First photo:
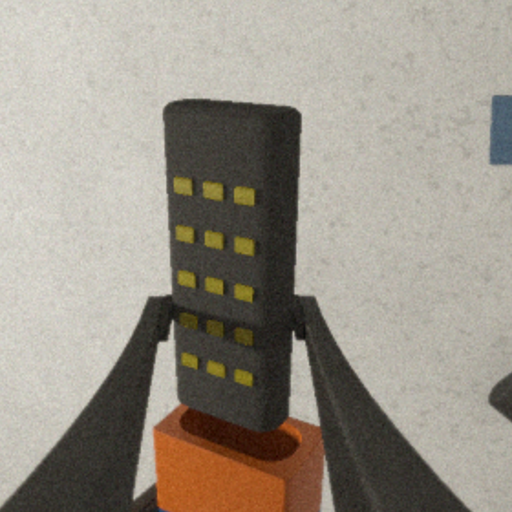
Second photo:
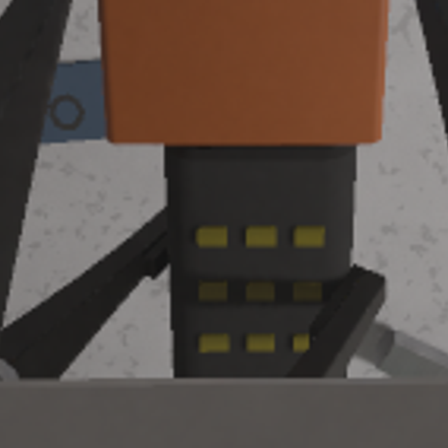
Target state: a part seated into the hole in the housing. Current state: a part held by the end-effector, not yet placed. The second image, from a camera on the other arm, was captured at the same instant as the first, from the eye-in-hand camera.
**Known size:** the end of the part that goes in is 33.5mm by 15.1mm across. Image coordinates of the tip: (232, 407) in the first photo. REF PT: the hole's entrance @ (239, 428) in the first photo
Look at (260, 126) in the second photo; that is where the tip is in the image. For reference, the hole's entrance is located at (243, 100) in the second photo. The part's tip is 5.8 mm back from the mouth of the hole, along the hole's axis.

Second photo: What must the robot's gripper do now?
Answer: Shift the part 2.8 mm left. Then slide it straight in.
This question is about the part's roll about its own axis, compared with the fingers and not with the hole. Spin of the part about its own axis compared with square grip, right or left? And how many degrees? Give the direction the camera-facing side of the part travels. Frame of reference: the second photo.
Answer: Right, 31°
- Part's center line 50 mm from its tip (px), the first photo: (231, 242)
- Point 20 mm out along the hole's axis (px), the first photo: (239, 368)
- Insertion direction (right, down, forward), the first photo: [0.00, 0.91, 0.42]
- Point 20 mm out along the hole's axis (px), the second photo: (244, 197)
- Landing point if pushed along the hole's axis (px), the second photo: (260, 98)
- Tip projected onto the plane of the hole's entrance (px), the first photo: (232, 424)
